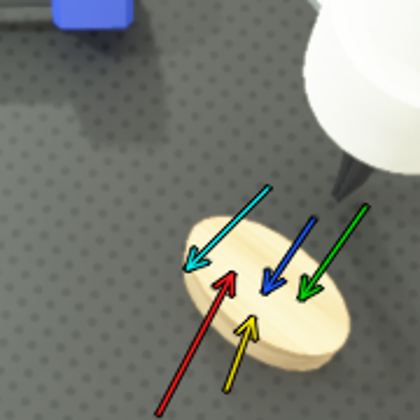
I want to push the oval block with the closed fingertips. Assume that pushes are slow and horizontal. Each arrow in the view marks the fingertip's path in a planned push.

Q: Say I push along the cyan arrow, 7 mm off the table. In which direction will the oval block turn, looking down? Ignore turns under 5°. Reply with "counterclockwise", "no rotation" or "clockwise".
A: counterclockwise
